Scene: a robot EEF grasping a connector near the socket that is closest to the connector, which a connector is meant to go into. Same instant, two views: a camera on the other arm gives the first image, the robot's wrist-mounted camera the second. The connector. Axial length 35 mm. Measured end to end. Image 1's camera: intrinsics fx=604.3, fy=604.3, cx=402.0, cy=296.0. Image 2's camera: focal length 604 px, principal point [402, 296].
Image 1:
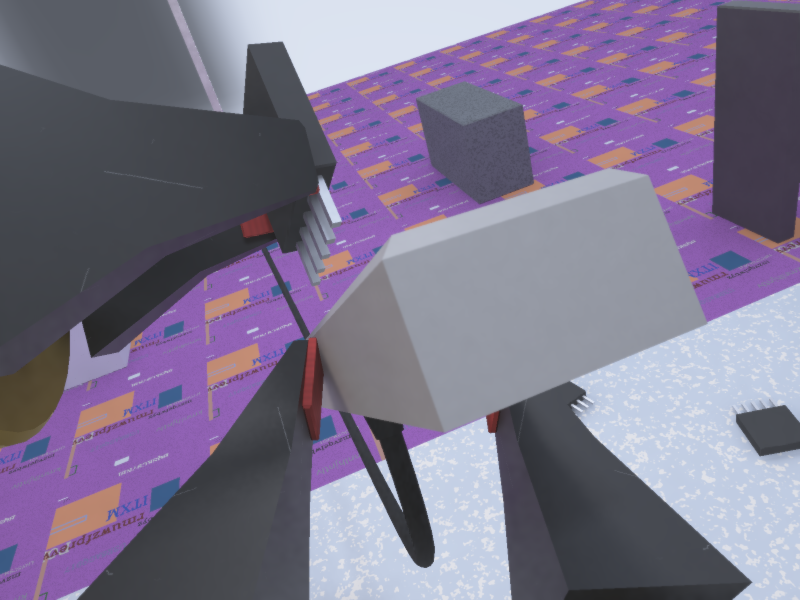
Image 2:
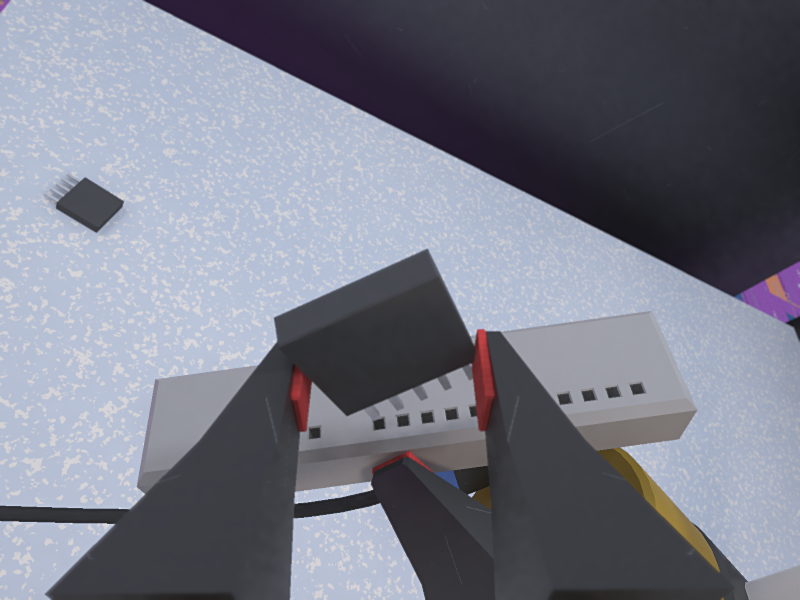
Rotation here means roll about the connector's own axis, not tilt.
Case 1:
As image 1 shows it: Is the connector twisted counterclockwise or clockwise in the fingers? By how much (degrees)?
14.8° clockwise
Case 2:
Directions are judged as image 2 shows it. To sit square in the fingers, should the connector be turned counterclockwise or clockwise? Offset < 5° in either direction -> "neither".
Clockwise
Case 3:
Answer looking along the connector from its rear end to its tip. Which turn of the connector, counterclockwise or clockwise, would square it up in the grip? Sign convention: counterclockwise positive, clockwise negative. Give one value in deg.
-14.8
